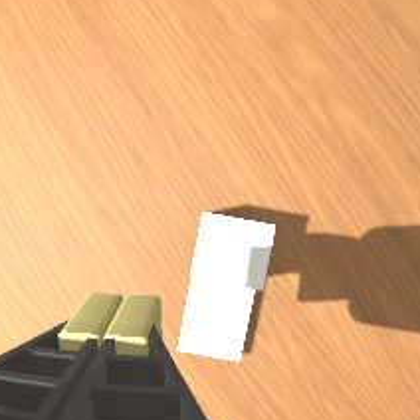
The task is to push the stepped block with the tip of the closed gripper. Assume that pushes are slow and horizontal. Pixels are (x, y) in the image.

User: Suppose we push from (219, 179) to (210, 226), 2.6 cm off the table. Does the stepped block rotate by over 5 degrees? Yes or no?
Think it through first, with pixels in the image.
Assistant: In the image, it goes mostly down.
The center of mass is at (226, 270).
The push's line passes left of the center of mass.
Pushing down, left of the center of mass, turns it counterclockwise.
Answer: Yes
